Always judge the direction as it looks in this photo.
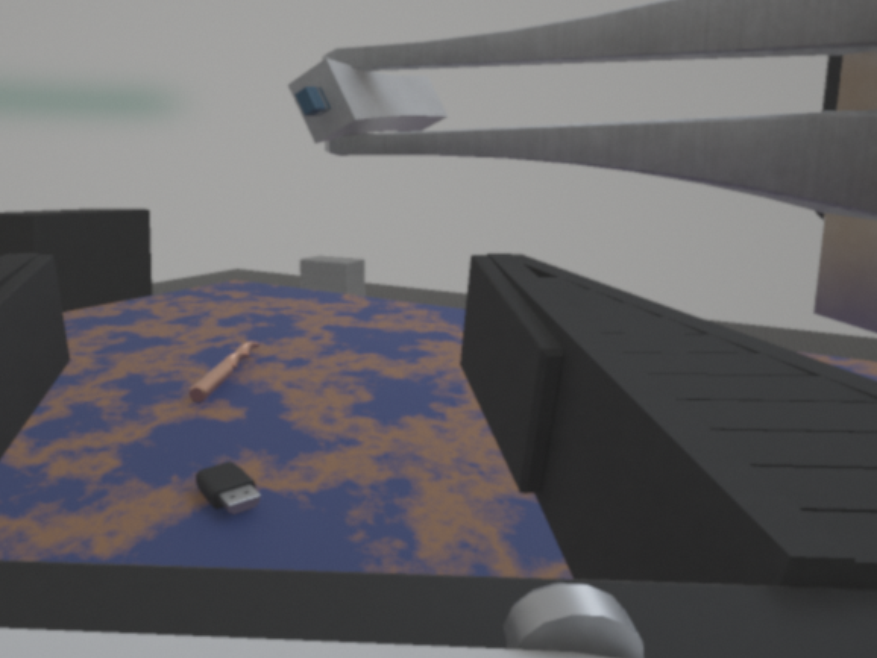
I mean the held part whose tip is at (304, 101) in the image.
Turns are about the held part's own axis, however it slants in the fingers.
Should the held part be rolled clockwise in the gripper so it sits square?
Yes

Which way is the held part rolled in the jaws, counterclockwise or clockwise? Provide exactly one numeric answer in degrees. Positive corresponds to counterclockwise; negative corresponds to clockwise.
26
